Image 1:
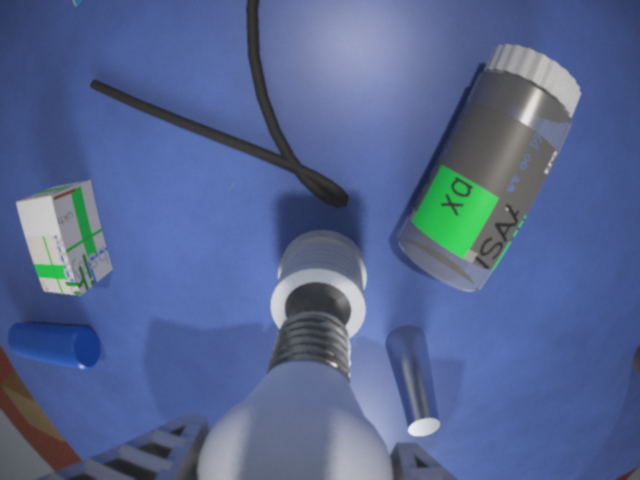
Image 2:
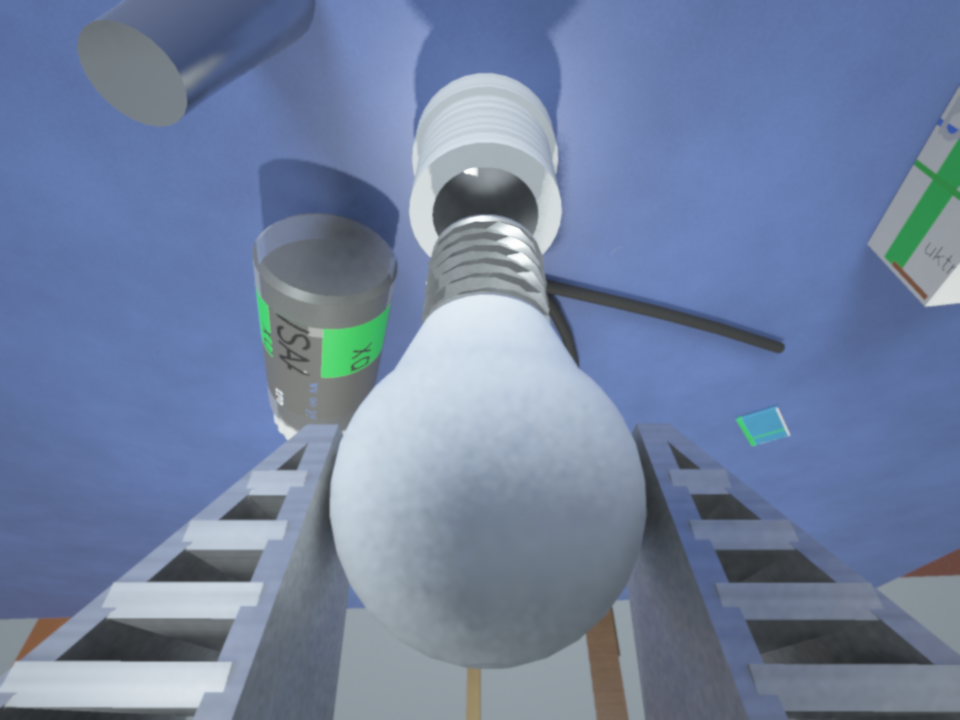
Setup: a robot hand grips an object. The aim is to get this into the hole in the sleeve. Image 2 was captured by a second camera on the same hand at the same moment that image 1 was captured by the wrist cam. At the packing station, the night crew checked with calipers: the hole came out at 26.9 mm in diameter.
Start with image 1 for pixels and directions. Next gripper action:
It's lined up and straight, so guide it straight in.

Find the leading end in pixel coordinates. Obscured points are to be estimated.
x=314, y=337

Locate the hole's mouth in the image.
x=317, y=311

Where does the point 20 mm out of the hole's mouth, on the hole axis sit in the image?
x=313, y=343

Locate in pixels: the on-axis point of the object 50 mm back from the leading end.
x=297, y=462

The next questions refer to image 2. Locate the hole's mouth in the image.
x=485, y=218

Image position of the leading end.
x=485, y=261

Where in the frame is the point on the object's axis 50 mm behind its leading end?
x=487, y=460

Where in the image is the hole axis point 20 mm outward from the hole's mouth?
x=485, y=268

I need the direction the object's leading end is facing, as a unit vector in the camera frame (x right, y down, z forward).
[0.00, -0.77, 0.64]

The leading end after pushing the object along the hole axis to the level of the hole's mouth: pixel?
x=485, y=219

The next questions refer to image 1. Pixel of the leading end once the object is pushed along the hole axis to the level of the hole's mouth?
x=317, y=310

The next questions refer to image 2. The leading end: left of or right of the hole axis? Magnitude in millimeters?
right, 0.1 mm
